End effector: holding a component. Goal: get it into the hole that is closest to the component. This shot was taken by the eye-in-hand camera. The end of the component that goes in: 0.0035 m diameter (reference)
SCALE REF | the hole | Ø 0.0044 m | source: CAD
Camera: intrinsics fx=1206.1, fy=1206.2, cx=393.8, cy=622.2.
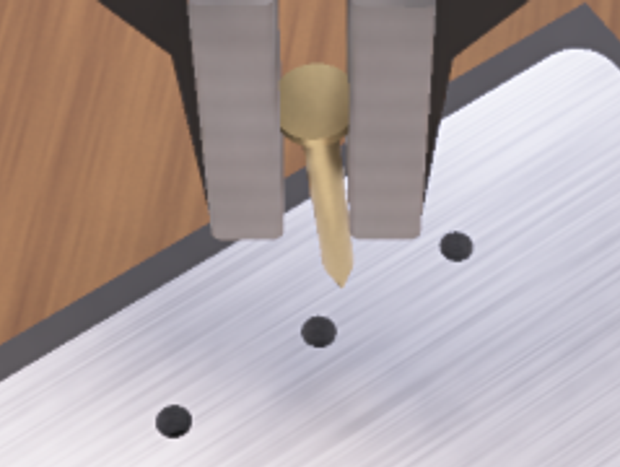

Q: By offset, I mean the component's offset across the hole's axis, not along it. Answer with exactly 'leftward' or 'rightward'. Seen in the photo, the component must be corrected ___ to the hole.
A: leftward
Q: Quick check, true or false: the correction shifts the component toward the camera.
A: False
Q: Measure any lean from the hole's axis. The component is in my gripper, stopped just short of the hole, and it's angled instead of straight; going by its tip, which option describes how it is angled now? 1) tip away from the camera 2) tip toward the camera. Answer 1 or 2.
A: 1
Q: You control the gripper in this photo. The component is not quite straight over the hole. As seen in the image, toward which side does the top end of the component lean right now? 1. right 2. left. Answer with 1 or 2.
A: 2
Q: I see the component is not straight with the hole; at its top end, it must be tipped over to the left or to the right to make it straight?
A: It must be tipped to the right.
